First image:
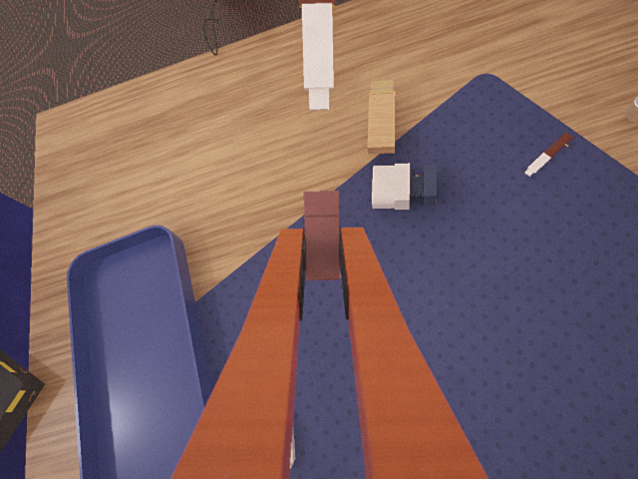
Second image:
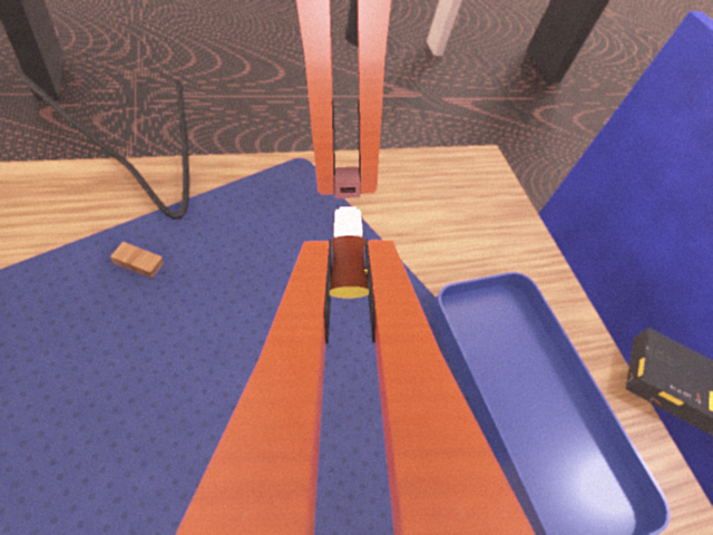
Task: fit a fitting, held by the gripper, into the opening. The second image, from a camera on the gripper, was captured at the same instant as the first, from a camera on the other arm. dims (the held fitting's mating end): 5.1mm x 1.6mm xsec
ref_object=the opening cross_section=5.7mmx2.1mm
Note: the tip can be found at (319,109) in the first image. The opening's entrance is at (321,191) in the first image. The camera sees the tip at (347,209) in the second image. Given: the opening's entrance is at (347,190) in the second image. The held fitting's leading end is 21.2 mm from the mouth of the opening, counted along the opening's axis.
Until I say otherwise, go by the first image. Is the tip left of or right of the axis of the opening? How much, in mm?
0 mm
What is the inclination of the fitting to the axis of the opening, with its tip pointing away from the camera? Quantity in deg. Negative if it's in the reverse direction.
0
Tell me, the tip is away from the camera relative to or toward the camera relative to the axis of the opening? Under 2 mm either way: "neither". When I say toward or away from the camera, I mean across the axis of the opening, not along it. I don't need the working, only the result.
neither
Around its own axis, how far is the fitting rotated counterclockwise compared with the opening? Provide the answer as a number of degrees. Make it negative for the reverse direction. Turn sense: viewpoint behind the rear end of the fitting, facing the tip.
0
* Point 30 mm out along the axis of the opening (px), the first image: (318,74)
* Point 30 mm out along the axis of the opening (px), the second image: (348,219)
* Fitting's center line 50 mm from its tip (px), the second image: (349,282)
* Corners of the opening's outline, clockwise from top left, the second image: (339,187), (355,187), (355,193), (339,193)
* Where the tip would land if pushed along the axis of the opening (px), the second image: (347,190)
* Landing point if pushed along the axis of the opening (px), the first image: (321,191)
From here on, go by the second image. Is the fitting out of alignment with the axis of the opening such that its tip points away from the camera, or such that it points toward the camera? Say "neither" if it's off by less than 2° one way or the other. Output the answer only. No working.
neither
